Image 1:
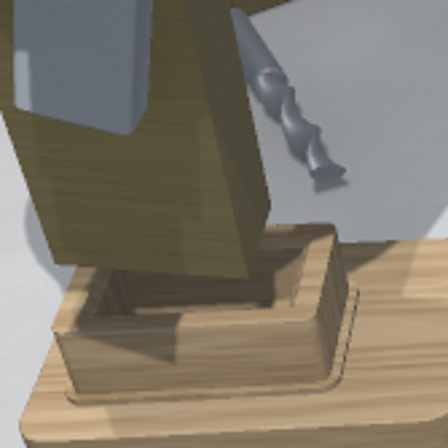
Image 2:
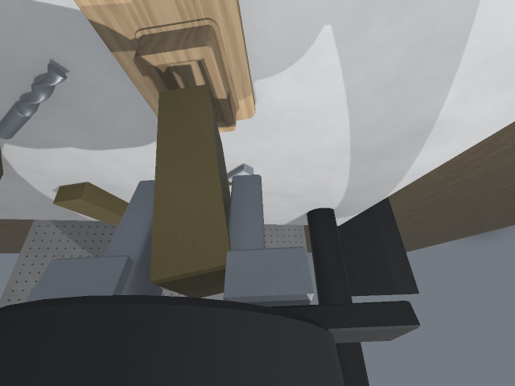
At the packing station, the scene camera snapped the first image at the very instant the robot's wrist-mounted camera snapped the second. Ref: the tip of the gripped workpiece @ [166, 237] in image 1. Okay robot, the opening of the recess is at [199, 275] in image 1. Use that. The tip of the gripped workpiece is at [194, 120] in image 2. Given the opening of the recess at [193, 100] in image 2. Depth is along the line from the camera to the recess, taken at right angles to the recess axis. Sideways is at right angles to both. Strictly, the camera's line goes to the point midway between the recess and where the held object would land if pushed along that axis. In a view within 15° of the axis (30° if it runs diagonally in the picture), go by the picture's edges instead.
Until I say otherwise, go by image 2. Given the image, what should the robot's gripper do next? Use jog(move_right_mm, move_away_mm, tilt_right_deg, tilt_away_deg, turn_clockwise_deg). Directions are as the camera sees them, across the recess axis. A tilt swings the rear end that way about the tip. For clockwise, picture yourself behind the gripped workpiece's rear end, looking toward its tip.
jog(-2.0, -3.9, -7, 9, -5)
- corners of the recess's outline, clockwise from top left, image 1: [115, 249], [301, 240], [285, 302], [90, 311]
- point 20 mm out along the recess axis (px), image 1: [176, 196]
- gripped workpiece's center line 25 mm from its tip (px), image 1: [141, 147]
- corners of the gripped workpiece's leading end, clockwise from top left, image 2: [161, 92], [204, 85], [220, 141], [187, 147]
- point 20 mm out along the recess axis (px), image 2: [190, 128]
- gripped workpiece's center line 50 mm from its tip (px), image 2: [201, 196]
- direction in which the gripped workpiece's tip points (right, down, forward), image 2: [-0.20, -0.83, 0.52]
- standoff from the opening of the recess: 10.1 mm
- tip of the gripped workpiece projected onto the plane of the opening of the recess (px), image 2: [196, 107]
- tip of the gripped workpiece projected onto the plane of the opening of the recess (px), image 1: [178, 276]
